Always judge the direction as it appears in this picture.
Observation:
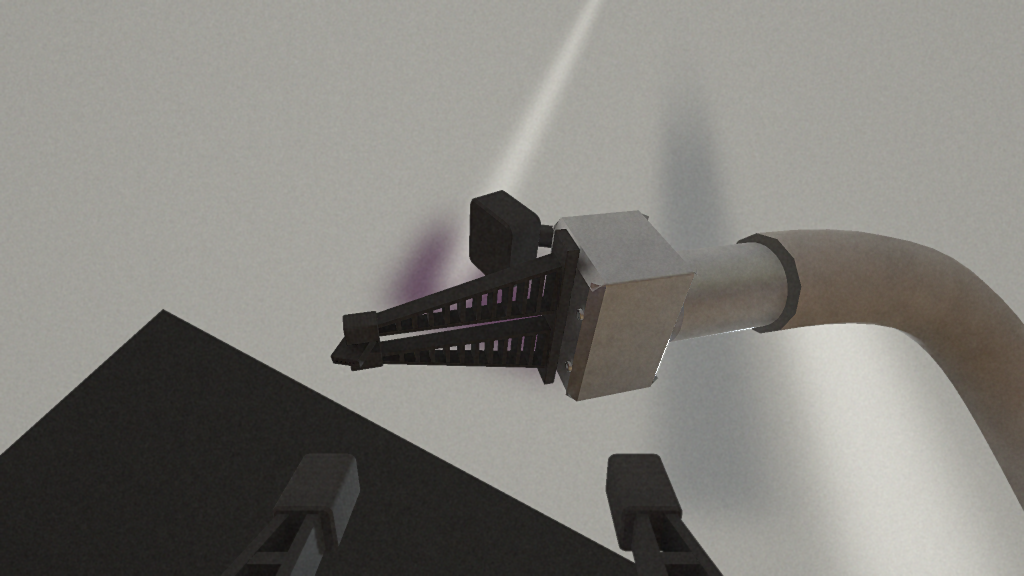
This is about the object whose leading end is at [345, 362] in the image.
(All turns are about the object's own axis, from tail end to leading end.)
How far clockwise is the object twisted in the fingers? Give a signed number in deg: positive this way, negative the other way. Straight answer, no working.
-8

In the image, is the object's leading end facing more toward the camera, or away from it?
toward
